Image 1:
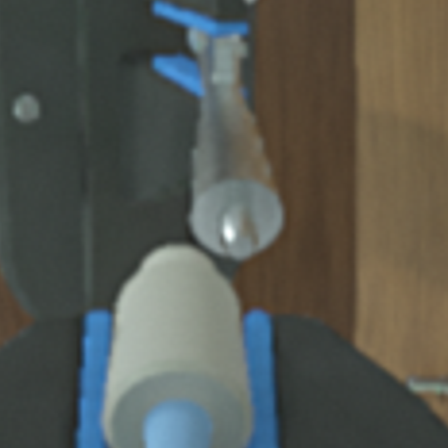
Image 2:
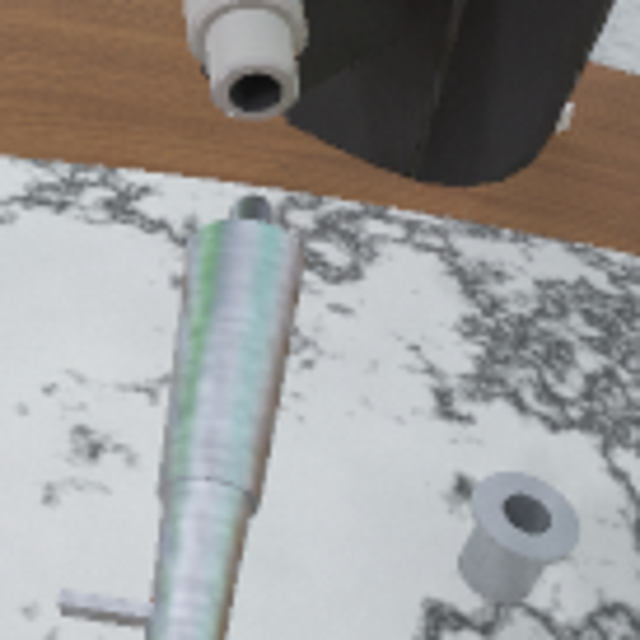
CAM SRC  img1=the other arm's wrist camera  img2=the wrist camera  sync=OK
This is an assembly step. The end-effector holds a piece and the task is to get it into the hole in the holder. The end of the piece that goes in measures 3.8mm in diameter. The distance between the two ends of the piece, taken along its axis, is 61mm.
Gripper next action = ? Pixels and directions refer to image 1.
Tilt the piece's tail end 11° farther from the camera, pivoting on its tip. Shift the piece 6 mm left. Then push it straight in.
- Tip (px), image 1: [240, 247]
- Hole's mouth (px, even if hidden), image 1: [178, 280]
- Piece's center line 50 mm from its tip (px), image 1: [217, 59]
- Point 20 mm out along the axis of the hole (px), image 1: [178, 206]
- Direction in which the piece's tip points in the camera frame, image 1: [0.00, 0.45, -0.90]
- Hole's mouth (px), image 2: [255, 92]
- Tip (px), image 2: [253, 204]
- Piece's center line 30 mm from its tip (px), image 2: [201, 543]
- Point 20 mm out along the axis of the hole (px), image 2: [281, 292]
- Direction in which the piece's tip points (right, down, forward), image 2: [0.18, -0.90, 0.40]
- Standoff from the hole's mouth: 7 mm
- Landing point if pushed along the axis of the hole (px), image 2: [246, 144]
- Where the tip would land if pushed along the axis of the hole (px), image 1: [245, 276]
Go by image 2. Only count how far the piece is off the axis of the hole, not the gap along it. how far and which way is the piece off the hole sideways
1 mm left
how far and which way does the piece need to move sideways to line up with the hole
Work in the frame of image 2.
1 mm right
